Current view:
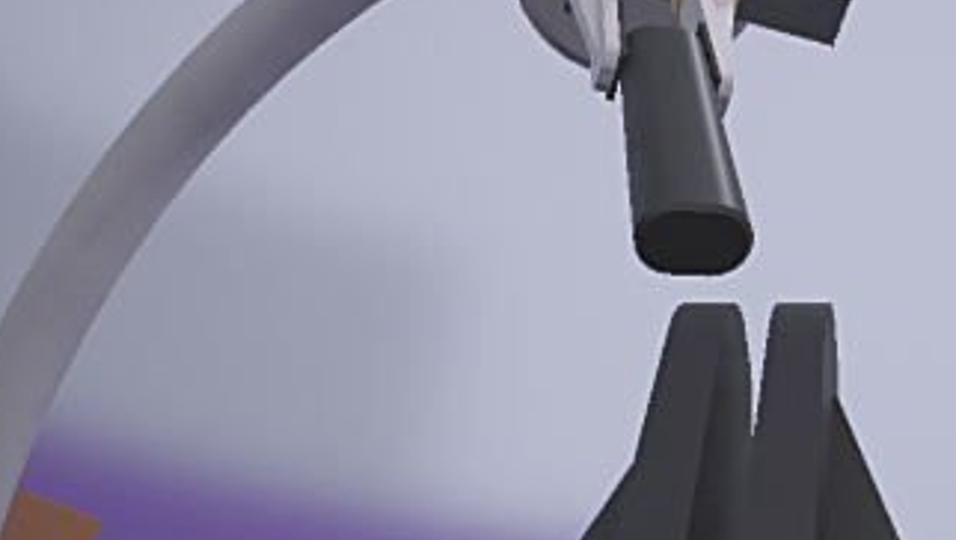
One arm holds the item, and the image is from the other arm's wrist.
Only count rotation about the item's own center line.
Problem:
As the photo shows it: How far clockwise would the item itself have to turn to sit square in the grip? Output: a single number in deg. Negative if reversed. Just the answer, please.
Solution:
11
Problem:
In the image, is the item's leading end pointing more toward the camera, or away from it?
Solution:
toward
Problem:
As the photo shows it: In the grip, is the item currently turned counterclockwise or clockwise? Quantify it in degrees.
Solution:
11° counterclockwise
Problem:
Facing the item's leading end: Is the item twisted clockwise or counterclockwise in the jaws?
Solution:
counterclockwise
